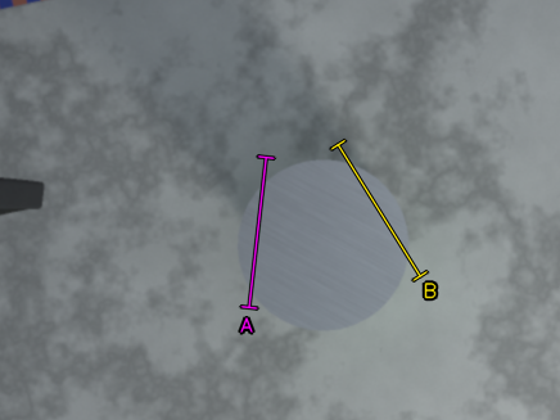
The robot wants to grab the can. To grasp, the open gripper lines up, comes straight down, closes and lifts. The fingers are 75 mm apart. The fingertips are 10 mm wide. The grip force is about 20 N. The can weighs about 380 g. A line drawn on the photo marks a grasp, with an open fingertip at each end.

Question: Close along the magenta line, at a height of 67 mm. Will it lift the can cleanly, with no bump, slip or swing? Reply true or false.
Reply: false
